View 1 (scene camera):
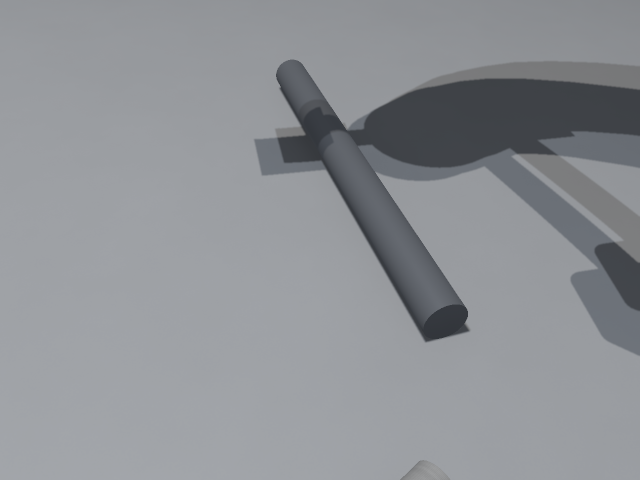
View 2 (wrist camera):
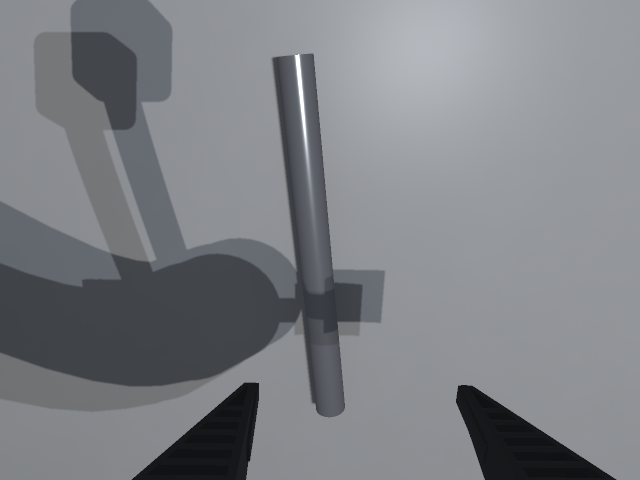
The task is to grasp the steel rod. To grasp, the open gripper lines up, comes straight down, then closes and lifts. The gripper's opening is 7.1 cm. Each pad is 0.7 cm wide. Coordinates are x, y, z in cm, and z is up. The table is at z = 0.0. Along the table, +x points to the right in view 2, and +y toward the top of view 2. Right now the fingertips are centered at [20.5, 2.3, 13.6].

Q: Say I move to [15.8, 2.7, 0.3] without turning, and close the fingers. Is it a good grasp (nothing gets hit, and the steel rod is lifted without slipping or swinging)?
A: No.
